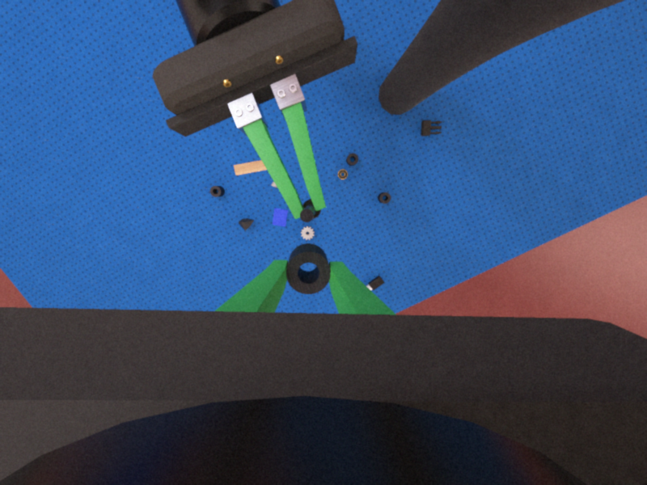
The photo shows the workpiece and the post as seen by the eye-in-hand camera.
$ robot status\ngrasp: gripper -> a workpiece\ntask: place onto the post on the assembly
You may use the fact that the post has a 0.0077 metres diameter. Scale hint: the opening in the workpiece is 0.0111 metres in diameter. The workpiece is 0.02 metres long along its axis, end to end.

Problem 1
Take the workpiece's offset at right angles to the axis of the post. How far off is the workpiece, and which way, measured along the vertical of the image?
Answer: 27.0 mm toward the bottom

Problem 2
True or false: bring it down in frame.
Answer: False

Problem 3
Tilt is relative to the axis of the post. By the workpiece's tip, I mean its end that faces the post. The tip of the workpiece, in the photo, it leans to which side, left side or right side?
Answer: left

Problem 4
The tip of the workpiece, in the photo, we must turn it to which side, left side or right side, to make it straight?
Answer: right

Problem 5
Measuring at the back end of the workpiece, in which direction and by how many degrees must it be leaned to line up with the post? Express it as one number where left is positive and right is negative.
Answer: +5°
